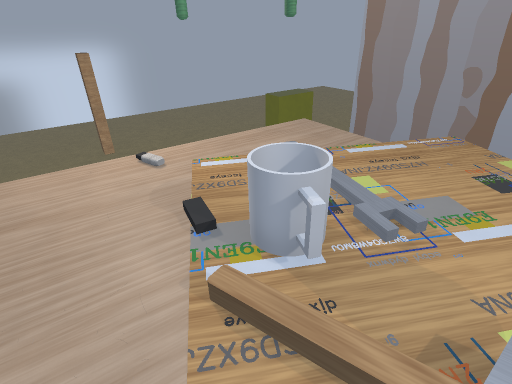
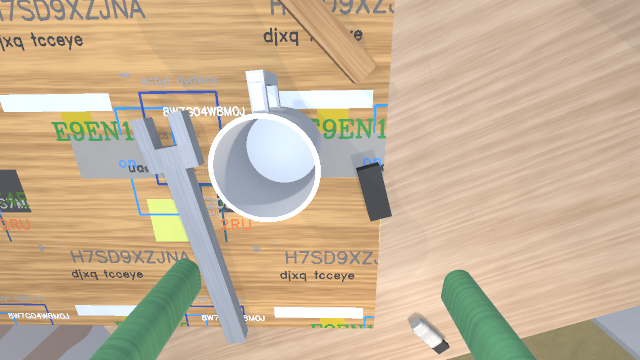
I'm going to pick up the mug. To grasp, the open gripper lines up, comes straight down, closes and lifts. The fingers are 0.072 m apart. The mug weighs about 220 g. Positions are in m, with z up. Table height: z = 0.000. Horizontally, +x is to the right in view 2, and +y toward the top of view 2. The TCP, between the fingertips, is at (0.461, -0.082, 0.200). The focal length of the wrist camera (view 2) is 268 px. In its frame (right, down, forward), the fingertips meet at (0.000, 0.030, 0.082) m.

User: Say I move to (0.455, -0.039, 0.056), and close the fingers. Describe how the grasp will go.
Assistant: A finger hits the mug on the way in.
